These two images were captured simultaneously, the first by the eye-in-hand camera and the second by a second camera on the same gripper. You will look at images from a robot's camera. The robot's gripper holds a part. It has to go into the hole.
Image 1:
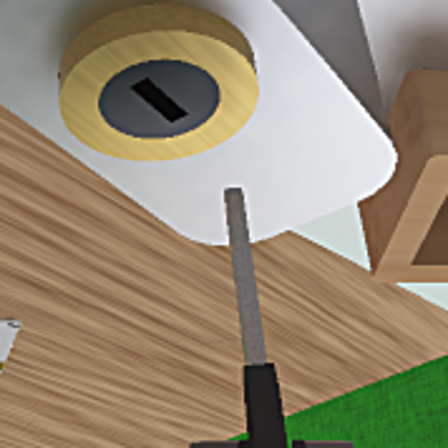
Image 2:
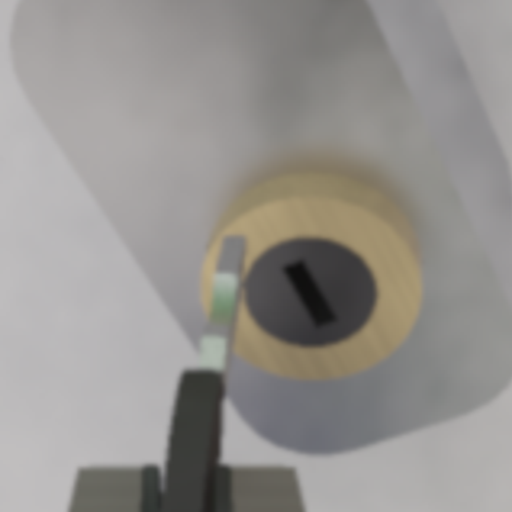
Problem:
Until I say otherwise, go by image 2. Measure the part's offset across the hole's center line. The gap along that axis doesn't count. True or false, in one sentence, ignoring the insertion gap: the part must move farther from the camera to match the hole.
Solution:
True, it must move farther from the camera.
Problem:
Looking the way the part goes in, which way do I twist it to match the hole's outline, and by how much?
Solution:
Counterclockwise, 31°
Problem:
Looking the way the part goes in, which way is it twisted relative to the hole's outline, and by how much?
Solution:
Clockwise, 31°
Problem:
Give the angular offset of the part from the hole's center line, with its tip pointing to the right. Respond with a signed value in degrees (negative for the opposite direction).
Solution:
0
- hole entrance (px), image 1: x=159, y=100
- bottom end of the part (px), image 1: x=232, y=193
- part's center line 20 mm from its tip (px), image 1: x=252, y=340
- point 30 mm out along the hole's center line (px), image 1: x=181, y=326
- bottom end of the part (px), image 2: x=235, y=245
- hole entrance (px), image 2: x=309, y=293
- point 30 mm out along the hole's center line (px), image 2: x=287, y=496
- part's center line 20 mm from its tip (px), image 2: x=211, y=381
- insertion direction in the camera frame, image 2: [0.12, -0.73, 0.67]
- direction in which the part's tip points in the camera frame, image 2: [0.12, -0.73, 0.67]
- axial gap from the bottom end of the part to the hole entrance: 7.2 mm
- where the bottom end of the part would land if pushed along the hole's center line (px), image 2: x=242, y=203
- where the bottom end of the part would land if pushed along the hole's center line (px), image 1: x=226, y=147
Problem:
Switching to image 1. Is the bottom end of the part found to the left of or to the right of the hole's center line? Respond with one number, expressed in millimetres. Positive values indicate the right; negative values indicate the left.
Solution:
7.1
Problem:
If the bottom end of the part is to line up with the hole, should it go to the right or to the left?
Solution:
left
